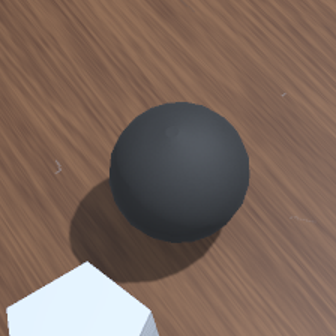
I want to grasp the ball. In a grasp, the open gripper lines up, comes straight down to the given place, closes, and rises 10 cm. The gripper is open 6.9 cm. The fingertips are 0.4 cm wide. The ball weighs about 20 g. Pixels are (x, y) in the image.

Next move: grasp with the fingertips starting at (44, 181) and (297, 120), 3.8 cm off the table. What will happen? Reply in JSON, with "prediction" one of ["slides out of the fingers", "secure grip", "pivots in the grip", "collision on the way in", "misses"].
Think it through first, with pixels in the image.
Way in: clear.
The fingers overlap it by 0.2 cm from their tips.
They meet a corner or a slope.
That's too steep for friction to hold.
Answer: {"prediction": "slides out of the fingers"}
